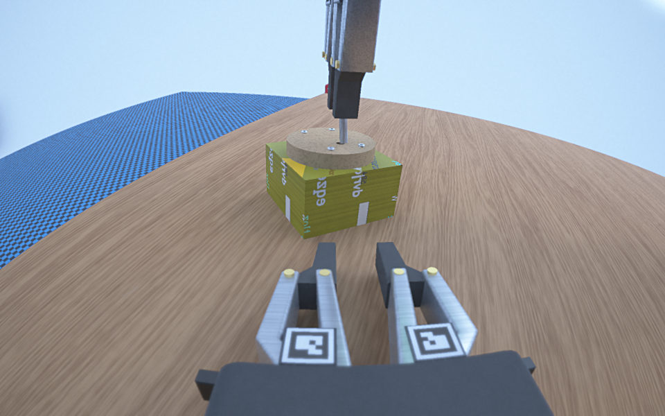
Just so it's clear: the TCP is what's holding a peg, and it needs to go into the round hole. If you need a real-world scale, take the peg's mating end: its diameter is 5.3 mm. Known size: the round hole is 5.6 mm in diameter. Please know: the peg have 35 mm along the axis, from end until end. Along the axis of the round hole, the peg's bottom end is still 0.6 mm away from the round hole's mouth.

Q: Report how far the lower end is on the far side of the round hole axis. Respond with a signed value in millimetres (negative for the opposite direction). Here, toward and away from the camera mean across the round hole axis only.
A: 0.4

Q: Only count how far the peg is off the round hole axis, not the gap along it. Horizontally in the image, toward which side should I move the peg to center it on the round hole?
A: The left.

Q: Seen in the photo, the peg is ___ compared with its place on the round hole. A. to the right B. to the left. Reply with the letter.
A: A

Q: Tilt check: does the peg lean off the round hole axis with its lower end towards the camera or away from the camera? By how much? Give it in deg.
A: Hard to tell from this view: somewhere between 23° towards and 8° away. I'd look again from closer, or from another side.
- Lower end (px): (343, 142)
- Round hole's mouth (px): (340, 143)
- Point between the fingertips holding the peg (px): (341, 112)
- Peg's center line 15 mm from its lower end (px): (343, 120)
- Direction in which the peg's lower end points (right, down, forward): [0.04, 0.90, 0.44]
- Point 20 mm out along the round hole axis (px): (342, 113)
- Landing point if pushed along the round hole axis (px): (343, 143)
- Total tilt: 7°
